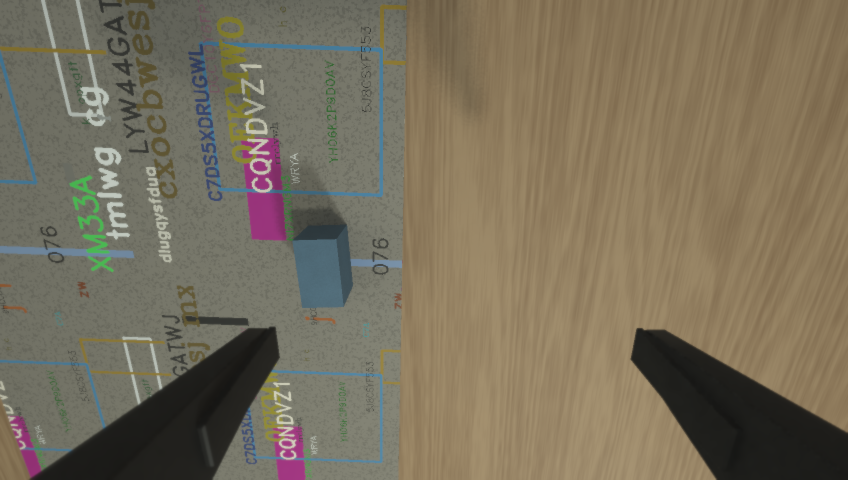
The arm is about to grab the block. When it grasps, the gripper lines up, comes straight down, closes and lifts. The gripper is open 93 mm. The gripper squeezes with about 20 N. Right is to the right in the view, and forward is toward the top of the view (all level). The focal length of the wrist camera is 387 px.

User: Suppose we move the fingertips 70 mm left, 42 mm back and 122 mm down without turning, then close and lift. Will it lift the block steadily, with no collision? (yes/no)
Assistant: yes

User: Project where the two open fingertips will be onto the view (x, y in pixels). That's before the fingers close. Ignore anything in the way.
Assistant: (245, 287) and (400, 287)

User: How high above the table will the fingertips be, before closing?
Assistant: 20 mm

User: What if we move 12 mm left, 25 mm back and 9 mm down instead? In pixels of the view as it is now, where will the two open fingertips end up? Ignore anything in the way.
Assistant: (258, 395) and (563, 397)

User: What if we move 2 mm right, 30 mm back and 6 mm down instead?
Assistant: (302, 417) and (611, 419)
